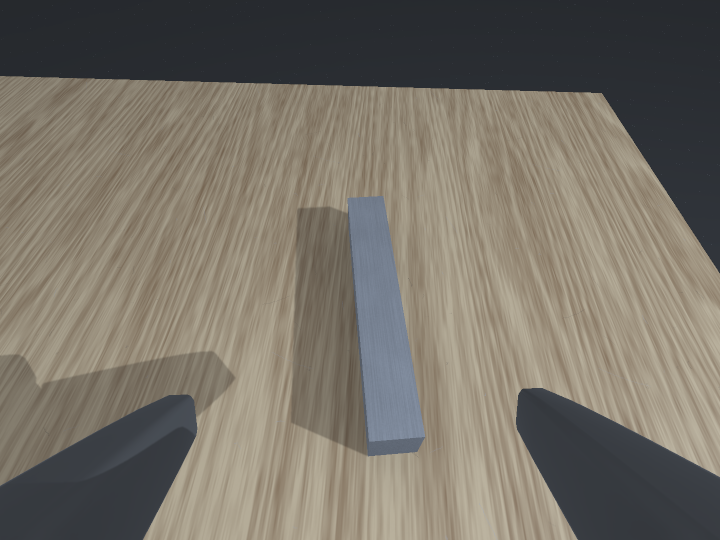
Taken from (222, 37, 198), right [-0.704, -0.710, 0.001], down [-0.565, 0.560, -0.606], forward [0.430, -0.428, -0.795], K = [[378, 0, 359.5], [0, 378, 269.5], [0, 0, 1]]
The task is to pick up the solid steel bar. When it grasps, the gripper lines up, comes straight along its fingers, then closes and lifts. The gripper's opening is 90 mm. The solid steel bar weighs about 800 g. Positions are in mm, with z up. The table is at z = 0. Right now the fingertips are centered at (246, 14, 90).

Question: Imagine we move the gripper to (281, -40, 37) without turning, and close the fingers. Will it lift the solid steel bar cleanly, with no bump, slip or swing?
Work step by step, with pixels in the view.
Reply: Open fingertips: (295, 313) and (477, 310)
Their height above the table: 37 mm
Way in: clear.
Between the pads: nothing. They close 5 mm to the side of it.
Answer: No

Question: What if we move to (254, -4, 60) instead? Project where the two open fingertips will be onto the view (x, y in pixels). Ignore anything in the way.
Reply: (256, 387) and (498, 382)
